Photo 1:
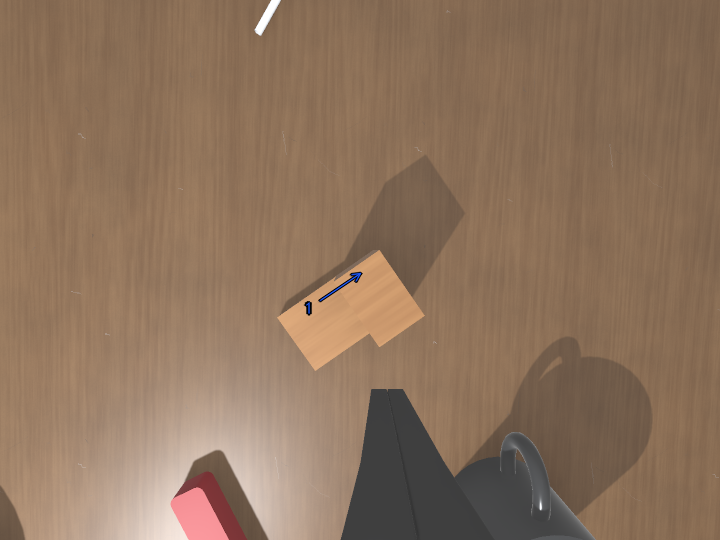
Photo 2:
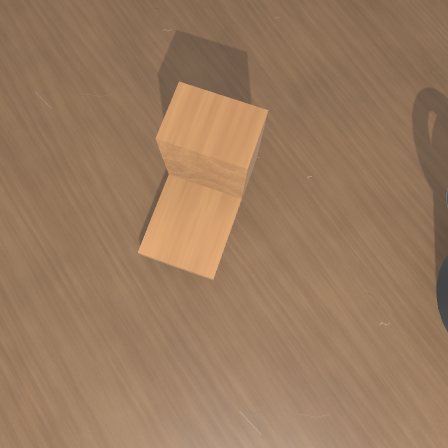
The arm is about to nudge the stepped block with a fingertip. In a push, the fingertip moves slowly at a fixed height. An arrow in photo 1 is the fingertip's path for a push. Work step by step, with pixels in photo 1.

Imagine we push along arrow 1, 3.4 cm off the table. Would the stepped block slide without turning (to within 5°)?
Center of mass: [364, 300]
Path: [320, 300] to [360, 273]
Looking along the push, its line passes 1.7 cm left of the center of mass.
Pushing on the left turns it clockwise.
Answer: No.
